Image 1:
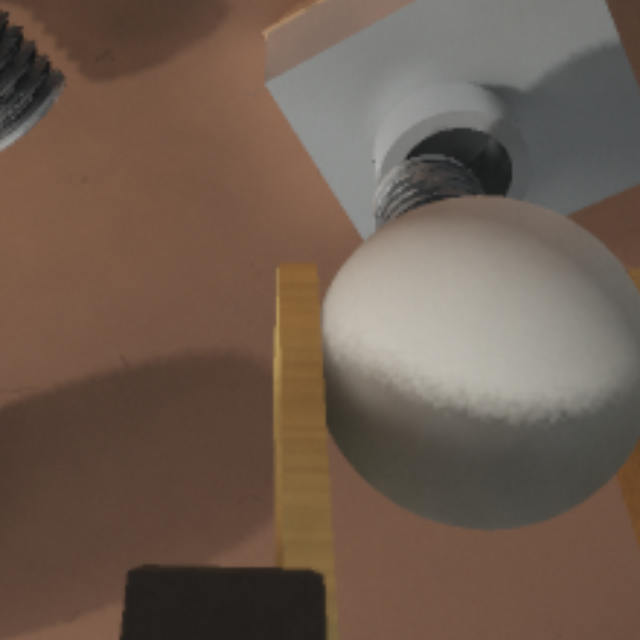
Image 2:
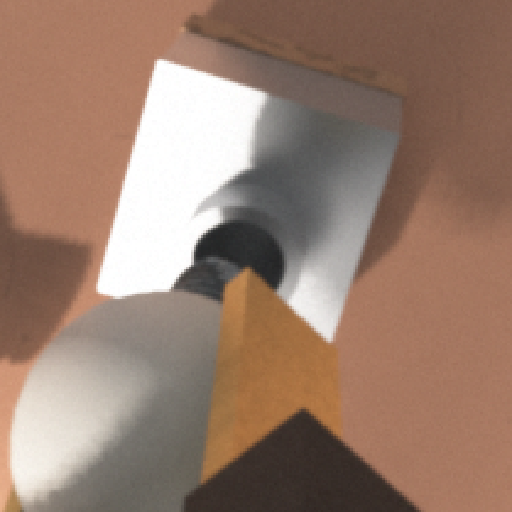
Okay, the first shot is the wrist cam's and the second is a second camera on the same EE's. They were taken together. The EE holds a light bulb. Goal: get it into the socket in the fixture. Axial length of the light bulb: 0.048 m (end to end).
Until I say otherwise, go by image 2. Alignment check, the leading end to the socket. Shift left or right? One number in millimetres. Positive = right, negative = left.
+1.4

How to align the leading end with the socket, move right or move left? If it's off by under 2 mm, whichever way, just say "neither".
neither

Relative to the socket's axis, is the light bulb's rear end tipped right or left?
Left

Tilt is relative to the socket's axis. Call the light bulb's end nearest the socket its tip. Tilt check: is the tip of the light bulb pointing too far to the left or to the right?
right

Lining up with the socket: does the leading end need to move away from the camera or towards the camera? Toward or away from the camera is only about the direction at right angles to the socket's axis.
Towards

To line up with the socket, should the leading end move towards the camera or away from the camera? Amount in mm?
Towards, 3.9 mm

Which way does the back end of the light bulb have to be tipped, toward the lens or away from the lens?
Away from the lens

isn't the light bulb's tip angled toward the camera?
no

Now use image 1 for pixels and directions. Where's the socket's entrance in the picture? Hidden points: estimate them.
(454, 179)

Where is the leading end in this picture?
(426, 203)

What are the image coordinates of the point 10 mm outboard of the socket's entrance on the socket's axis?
(466, 221)

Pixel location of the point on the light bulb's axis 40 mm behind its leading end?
(494, 415)

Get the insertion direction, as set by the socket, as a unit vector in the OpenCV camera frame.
[0.05, -0.60, 0.79]

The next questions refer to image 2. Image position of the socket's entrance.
(237, 264)

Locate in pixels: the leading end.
(215, 300)

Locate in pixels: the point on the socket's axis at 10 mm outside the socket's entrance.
(225, 299)

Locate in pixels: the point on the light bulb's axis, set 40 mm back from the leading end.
(132, 472)

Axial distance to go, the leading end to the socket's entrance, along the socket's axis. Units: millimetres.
4.9 mm

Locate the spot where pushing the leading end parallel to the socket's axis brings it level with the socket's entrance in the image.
(221, 283)

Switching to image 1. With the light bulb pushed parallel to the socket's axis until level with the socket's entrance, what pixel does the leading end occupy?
(421, 183)
